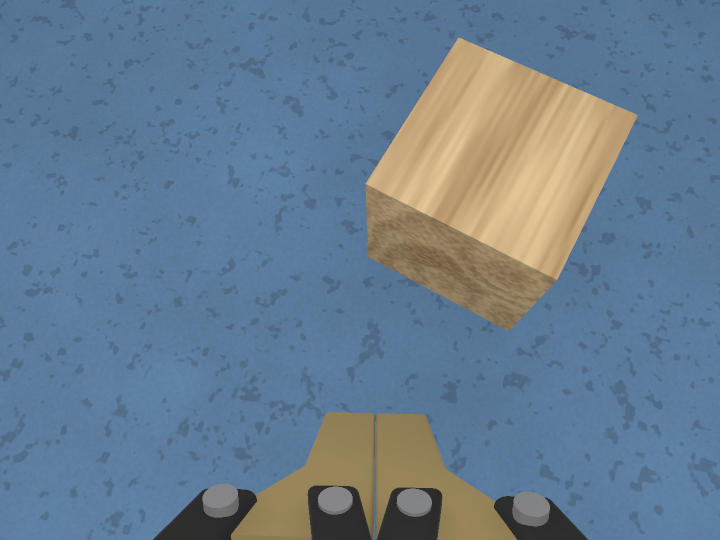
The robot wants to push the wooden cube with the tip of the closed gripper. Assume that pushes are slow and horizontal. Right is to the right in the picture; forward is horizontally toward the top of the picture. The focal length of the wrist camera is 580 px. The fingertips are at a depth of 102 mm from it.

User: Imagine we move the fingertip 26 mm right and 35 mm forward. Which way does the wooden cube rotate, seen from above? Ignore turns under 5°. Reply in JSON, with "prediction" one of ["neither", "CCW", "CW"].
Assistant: {"prediction": "CCW"}

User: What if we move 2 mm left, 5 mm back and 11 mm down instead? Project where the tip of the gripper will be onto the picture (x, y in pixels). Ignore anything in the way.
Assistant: (366, 474)
